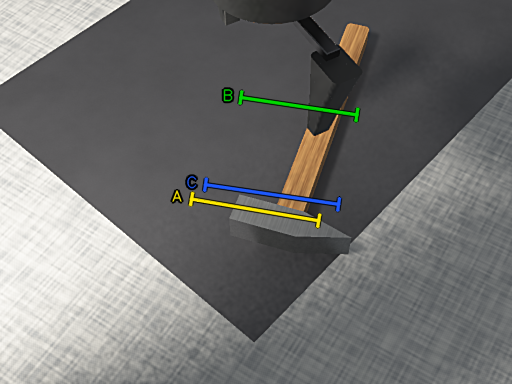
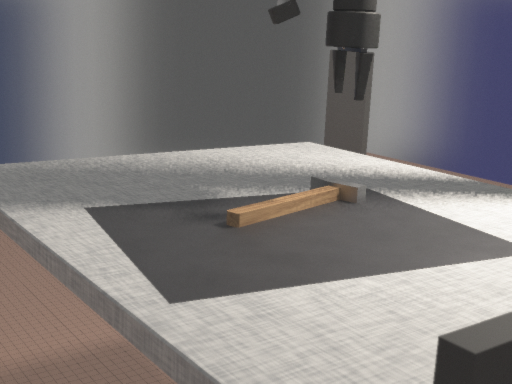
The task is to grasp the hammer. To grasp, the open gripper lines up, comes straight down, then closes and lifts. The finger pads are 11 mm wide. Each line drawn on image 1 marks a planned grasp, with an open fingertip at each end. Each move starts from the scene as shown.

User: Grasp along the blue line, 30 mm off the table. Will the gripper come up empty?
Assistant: Yes

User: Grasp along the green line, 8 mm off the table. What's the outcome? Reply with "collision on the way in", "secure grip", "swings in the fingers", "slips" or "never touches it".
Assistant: swings in the fingers

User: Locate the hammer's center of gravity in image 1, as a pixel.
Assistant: (287, 210)
